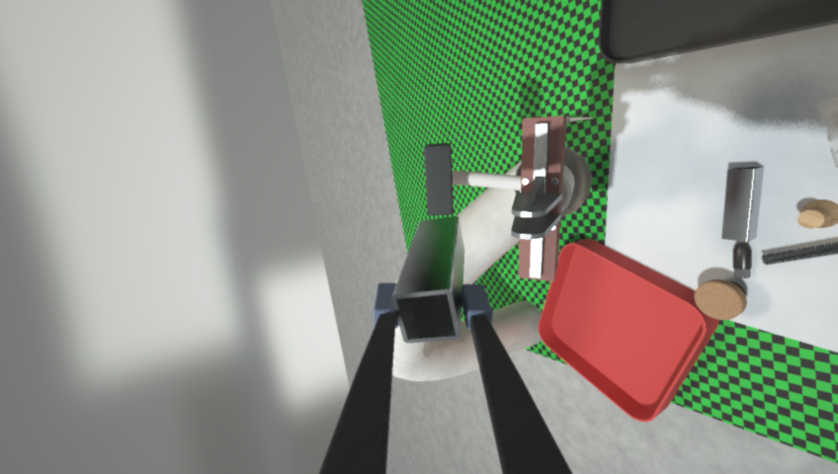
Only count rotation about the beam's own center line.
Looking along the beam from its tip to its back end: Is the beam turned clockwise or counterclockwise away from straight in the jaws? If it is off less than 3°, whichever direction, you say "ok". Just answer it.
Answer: Clockwise
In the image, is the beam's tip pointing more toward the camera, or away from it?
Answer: Away
